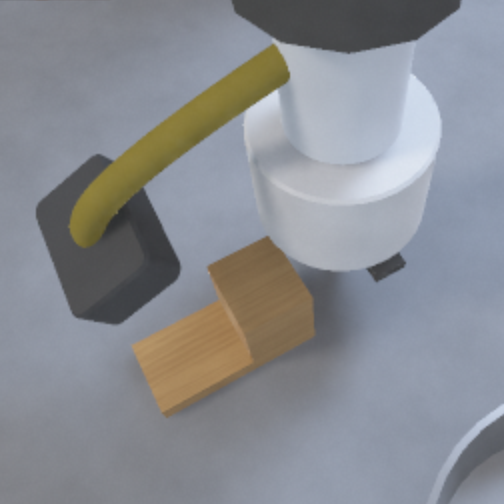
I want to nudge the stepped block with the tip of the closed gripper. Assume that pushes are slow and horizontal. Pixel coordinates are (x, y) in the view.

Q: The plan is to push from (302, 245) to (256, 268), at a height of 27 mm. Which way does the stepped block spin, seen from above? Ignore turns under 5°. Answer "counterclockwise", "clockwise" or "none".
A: counterclockwise
